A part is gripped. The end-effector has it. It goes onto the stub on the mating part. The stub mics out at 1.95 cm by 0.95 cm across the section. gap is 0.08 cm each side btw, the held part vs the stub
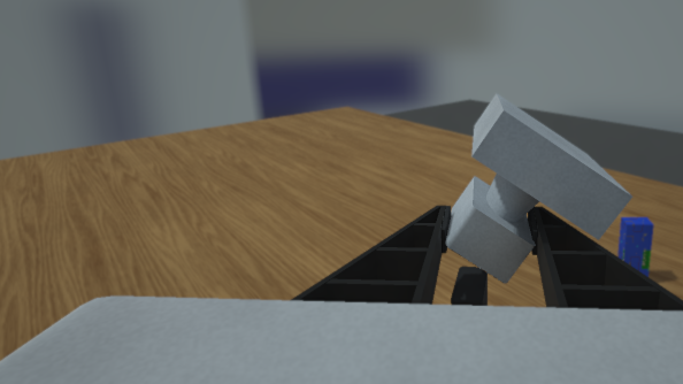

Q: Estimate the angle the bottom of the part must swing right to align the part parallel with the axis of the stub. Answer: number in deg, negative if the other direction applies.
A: 34
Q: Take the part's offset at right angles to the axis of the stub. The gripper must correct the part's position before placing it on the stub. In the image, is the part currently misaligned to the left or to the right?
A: To the right
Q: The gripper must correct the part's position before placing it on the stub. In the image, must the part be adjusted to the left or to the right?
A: To the left
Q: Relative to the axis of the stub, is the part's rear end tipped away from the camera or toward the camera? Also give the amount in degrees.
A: 3 deg away
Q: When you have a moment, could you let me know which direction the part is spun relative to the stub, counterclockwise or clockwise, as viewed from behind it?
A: Counterclockwise
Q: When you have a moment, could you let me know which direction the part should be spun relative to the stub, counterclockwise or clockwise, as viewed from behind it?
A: Clockwise
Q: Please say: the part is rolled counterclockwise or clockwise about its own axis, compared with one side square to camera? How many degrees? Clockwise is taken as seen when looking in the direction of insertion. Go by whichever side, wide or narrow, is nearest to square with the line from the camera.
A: 14 deg counterclockwise
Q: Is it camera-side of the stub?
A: Yes.
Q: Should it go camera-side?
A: No.
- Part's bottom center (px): [476, 242]
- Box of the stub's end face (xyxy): [450, 265, 488, 303]
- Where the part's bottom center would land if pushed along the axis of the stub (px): [476, 285]
